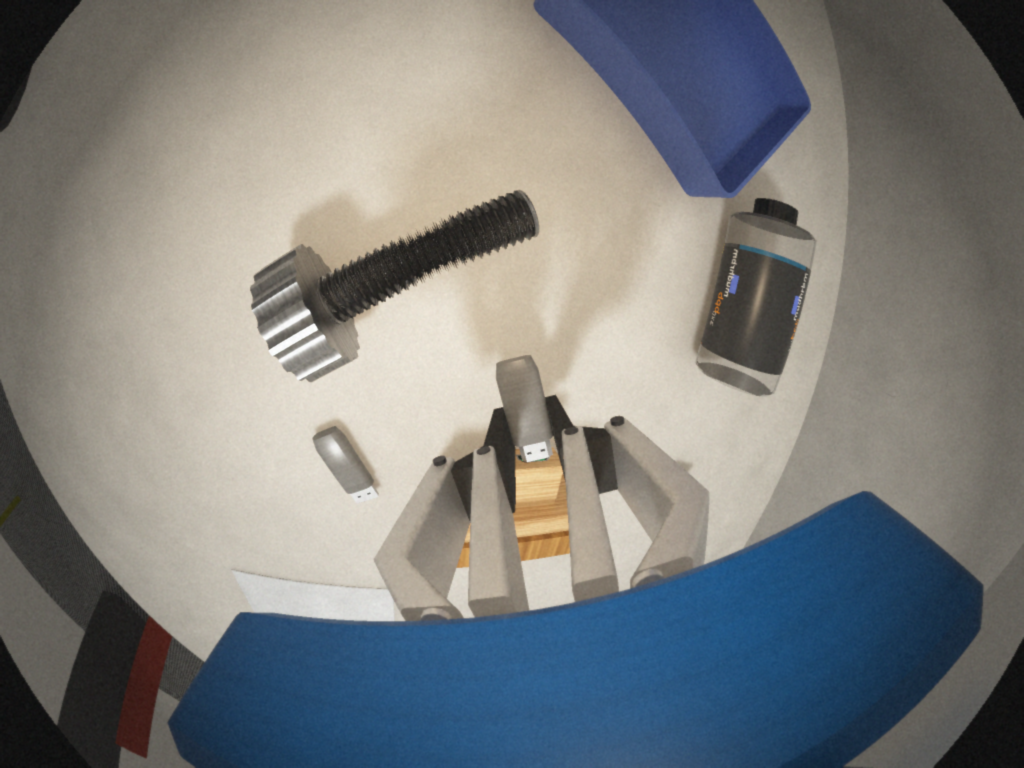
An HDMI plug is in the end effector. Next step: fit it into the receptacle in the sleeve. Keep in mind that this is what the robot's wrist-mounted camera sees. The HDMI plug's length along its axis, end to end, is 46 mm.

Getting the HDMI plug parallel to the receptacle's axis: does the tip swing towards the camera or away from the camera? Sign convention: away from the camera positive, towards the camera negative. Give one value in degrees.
5

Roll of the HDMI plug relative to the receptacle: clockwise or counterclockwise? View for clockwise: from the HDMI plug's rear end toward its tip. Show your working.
Across its tip, its midline runs from (522, 461) to (552, 454)
Matched to the receptacle, that would run from (523, 462) to (552, 452)
So it's rolled about 14° clockwise
So: Clockwise

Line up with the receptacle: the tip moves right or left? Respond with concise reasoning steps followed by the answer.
Tip at (537, 457), receptacle at (533, 457)
Gap along the axis ≈ 2.8 mm
Pushed straight in, it lands at (536, 462)
Its miss has a component of 3.9 px right
Scale that way ≈ 2.17 px/mm
Offset = 3.9 / 2.17 = 1.8 mm
So: Left

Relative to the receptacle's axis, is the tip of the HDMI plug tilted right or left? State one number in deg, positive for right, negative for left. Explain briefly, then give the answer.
Tip at (537, 457)
30 mm back along its center line: (522, 396)
If it were straight, that would be at (548, 398)
The difference has a component of 26.2 px left
At about 2.39 px/mm, that's 26.2 / 2.39 = 11.0 mm
Its rear end leans asin(11.0 / 30) = 22° that way, so its tip points right
So: 22

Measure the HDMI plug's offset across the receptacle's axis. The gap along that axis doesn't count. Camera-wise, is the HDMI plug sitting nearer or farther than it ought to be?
nearer

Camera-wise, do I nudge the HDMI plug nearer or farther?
farther

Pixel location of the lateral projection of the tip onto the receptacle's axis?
(534, 452)
